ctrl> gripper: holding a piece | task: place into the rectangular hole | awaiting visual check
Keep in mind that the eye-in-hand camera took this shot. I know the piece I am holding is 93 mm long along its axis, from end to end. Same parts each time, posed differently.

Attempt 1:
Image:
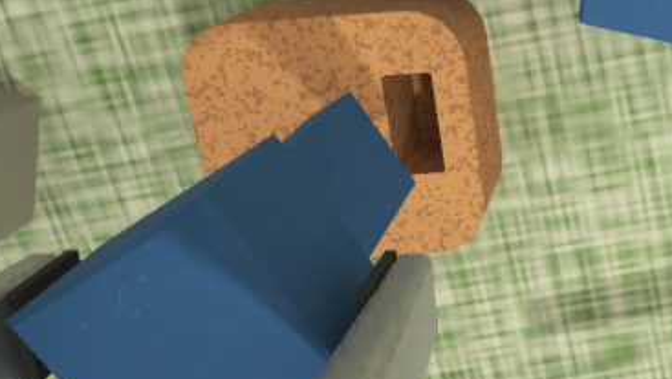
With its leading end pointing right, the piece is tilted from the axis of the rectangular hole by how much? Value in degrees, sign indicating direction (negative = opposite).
0
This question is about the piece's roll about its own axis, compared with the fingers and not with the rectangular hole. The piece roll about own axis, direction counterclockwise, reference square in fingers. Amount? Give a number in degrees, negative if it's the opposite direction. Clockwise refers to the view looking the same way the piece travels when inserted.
31
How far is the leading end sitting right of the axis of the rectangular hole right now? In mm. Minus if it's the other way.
-5.3
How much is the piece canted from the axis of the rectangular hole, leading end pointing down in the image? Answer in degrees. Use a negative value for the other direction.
0
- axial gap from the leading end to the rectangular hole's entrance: 24.2 mm

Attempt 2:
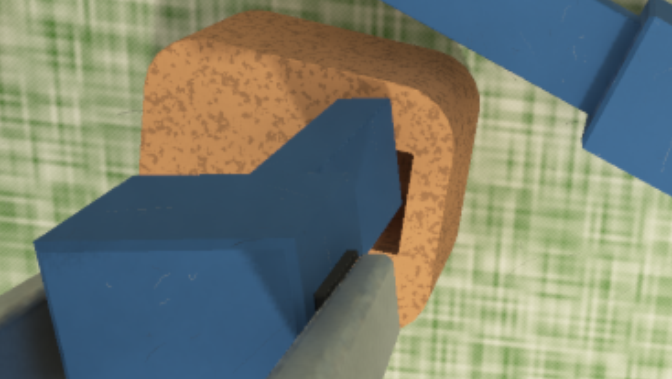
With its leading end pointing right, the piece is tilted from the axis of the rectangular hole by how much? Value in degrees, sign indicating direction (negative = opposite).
0
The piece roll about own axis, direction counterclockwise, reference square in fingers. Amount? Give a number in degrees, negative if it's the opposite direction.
1
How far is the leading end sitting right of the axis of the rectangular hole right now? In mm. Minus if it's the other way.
-0.5
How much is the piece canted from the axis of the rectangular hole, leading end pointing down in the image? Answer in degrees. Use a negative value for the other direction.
0
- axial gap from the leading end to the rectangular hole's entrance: 2.0 mm

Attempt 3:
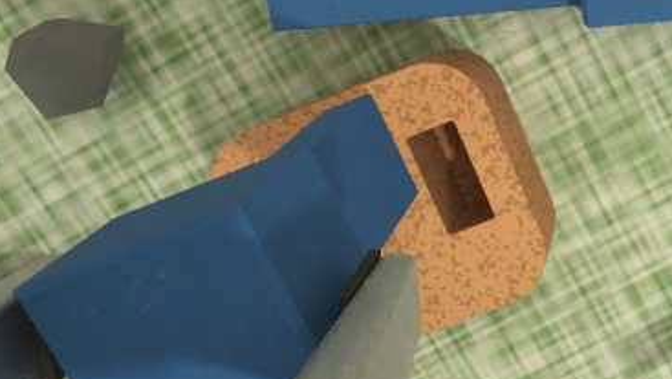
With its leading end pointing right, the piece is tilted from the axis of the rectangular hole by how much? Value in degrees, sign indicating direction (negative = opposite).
2
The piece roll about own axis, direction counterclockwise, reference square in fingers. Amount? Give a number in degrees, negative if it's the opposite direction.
21
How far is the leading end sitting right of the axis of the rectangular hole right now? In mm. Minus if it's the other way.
-13.0
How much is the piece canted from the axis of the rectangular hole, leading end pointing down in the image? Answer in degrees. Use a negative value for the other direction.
-6
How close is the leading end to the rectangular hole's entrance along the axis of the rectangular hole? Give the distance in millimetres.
Can't tell exactly when looking along the axis: probably 0 to 20 mm. A side view would settle it.

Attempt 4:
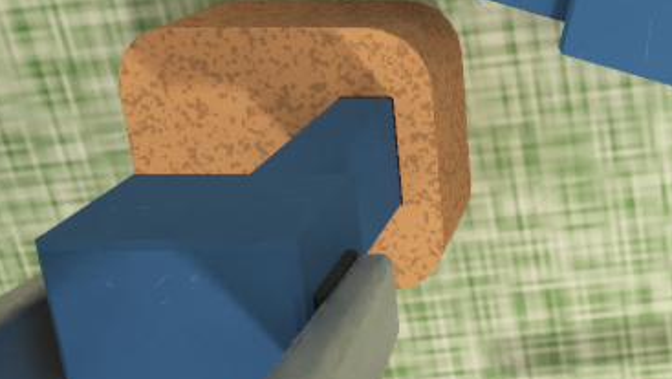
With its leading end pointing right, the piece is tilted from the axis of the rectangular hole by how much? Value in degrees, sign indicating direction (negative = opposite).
0
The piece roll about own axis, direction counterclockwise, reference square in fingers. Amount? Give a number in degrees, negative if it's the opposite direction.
0
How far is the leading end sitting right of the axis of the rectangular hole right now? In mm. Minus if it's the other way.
0.0
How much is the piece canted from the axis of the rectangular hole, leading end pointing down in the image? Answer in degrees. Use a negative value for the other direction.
0
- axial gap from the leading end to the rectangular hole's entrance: 1.0 mm

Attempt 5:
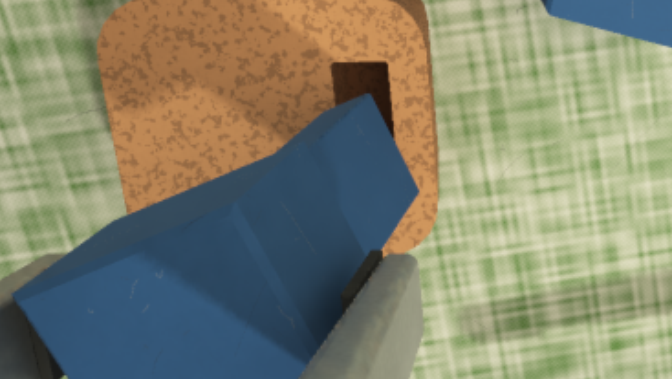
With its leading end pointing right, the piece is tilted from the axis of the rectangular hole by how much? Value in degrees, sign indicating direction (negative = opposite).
10
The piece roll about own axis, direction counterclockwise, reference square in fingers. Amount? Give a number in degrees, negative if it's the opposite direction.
22
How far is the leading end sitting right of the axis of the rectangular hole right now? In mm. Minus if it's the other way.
1.0
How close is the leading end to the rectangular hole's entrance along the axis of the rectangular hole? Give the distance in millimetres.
Can't tell exactly when looking along the axis: probably 0 to 12 mm. A side view would settle it.

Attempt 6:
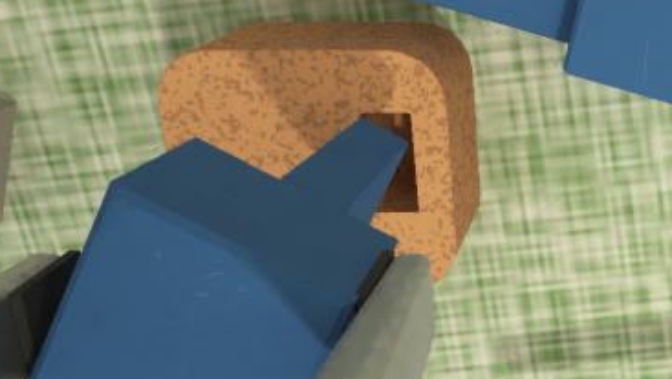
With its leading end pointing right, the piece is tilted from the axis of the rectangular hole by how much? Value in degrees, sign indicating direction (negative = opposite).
-1
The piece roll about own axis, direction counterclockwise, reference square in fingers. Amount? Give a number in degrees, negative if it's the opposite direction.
-29
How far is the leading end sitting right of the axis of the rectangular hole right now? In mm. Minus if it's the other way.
-1.1
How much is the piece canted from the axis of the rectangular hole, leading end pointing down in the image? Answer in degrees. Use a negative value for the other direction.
4
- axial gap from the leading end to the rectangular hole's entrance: 18.8 mm

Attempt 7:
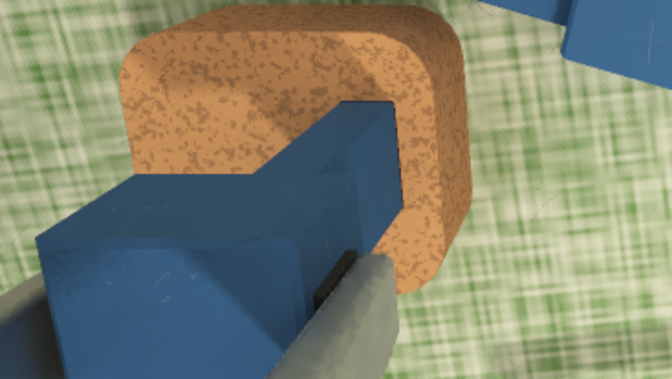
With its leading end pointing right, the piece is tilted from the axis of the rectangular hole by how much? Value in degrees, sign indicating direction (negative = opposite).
0
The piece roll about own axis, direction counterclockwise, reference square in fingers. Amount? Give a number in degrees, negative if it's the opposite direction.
0
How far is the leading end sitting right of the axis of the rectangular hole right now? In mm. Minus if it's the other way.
0.0
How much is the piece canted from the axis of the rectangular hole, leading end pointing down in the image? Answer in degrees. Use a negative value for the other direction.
0
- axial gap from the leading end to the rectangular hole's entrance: 0.2 mm
